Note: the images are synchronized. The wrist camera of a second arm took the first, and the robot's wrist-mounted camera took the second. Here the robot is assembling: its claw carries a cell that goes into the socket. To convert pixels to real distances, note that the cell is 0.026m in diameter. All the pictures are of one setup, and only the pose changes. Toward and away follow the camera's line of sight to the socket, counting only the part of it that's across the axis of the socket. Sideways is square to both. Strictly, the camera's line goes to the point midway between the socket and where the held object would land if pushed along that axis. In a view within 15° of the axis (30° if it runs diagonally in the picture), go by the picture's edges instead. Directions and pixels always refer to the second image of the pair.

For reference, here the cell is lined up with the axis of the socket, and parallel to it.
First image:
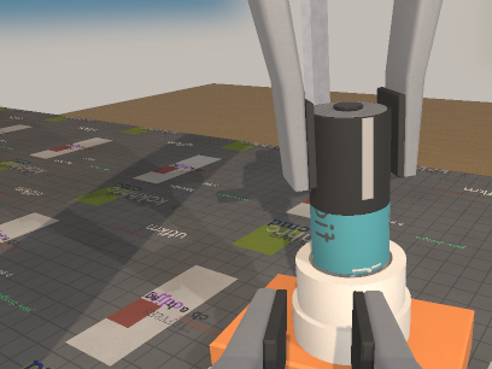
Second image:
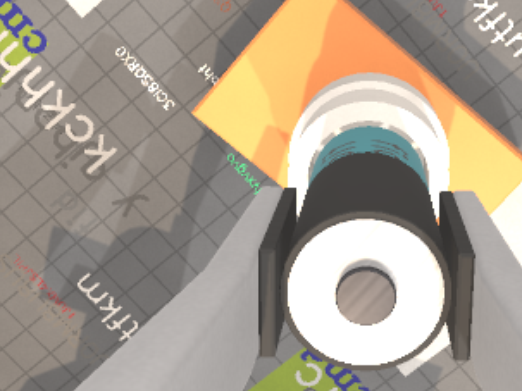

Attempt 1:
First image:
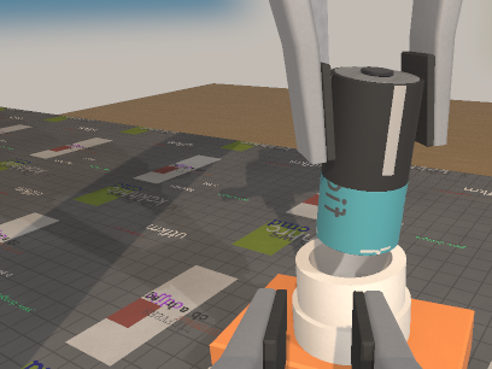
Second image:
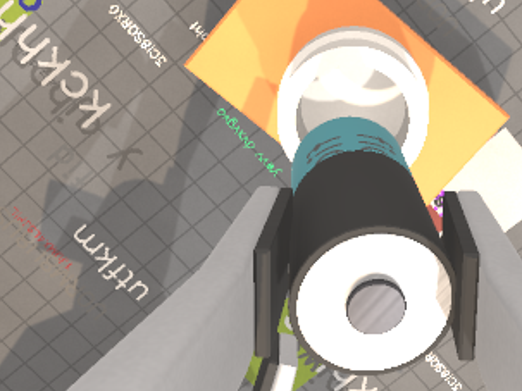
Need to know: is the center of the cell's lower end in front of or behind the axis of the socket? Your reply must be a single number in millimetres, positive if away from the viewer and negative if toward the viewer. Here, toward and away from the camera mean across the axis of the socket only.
8

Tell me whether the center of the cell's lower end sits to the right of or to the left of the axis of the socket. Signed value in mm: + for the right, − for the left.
-1

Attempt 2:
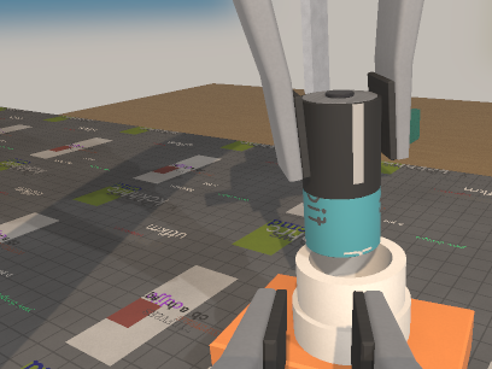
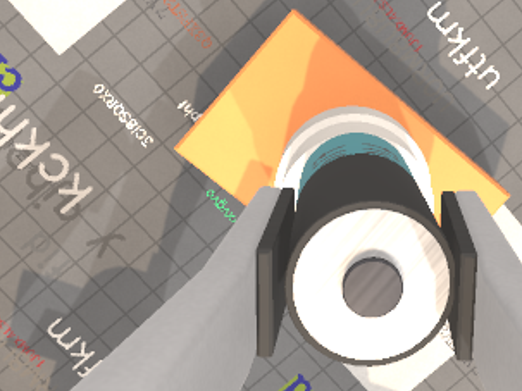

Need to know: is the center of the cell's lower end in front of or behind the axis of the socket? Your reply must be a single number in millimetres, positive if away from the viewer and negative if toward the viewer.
-6

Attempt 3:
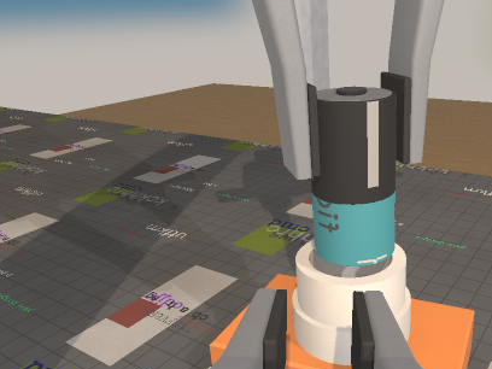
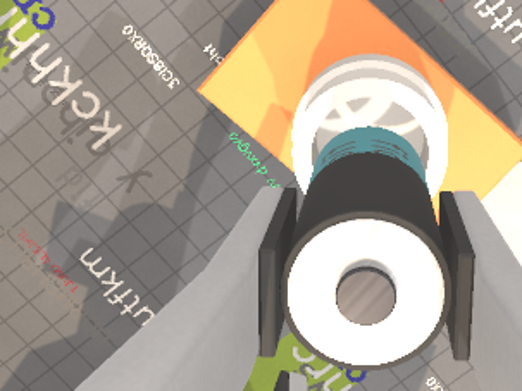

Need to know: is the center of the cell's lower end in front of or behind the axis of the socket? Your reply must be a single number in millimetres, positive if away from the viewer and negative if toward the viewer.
4

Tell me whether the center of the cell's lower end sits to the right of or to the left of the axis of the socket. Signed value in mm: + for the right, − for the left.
0

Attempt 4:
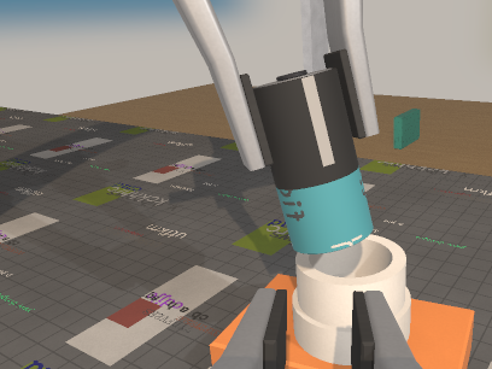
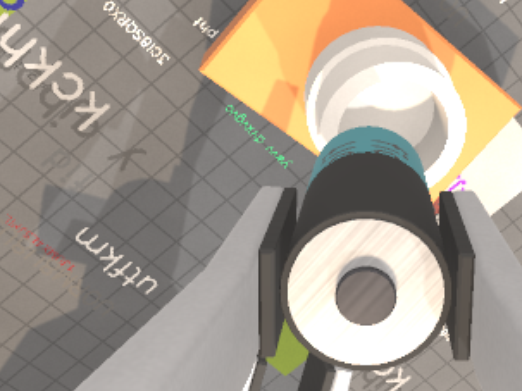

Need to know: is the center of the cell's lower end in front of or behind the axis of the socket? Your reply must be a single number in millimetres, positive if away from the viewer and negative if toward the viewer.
3

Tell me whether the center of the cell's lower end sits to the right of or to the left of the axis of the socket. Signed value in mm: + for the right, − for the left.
-10
